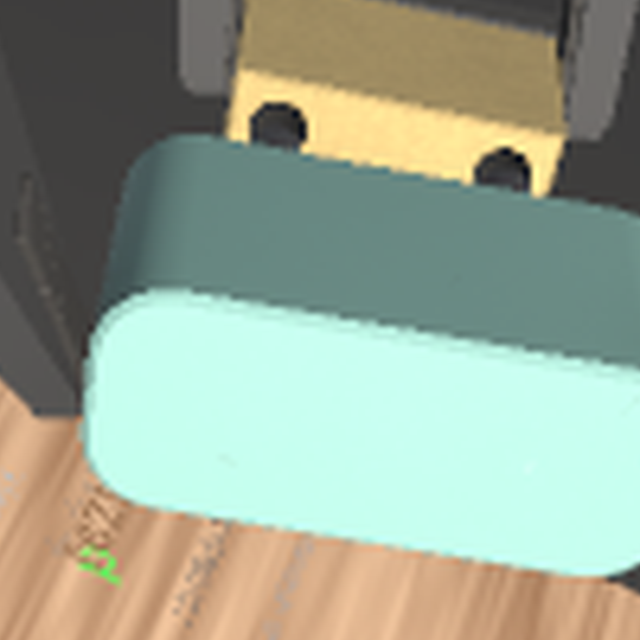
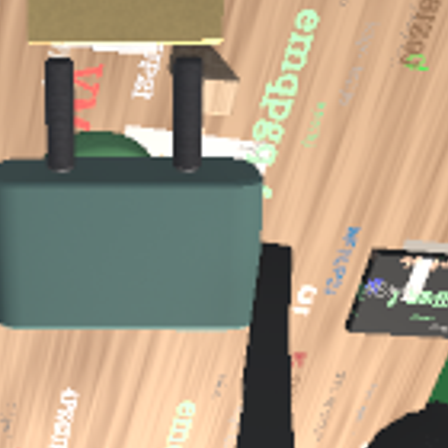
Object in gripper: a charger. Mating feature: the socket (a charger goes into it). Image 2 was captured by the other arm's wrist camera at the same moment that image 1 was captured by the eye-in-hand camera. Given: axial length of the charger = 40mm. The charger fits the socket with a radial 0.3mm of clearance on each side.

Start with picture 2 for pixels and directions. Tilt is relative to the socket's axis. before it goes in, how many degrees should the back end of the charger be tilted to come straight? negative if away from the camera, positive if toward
-2°
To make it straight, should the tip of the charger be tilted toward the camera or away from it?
The tip should be tilted 2° toward the camera.
